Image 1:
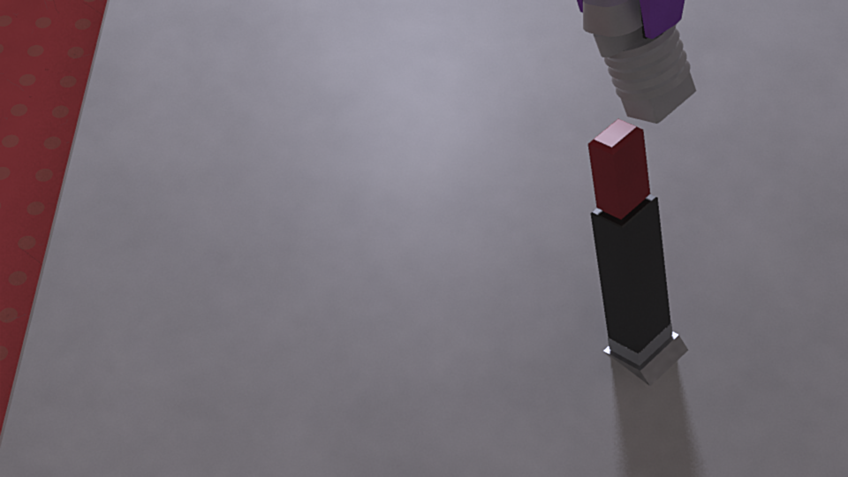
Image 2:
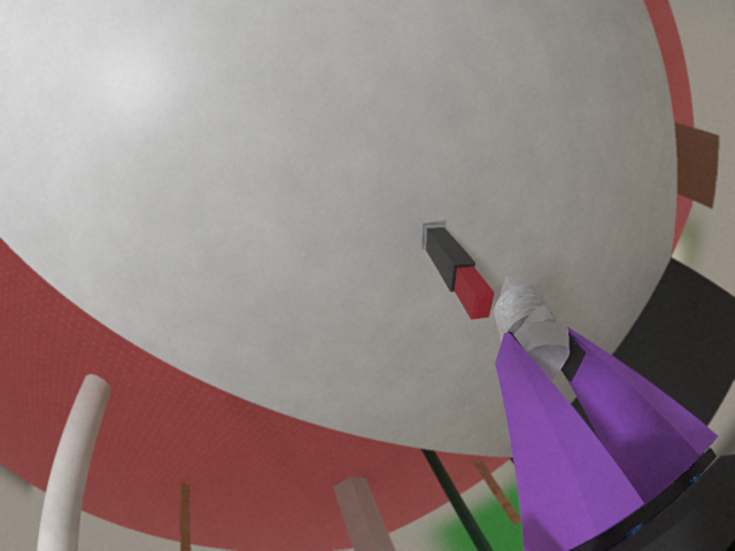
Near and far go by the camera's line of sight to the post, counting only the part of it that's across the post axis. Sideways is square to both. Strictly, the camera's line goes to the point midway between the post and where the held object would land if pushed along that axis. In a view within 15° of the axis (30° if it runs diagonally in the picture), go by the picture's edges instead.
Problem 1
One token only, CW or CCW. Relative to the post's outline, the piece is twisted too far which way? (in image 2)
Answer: CW
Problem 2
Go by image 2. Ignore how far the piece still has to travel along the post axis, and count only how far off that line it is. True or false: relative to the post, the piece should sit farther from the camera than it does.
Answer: True
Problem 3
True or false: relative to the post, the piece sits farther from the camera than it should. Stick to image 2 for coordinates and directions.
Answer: False
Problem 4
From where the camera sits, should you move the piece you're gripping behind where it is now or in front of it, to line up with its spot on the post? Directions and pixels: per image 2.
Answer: Behind
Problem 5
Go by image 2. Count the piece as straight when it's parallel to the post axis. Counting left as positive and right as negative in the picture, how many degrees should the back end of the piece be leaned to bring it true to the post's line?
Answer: -12°
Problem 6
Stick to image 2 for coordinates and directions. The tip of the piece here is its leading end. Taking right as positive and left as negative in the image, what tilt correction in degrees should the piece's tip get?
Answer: -12°
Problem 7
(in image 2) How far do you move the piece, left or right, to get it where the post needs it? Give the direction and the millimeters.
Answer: 20.4 mm left
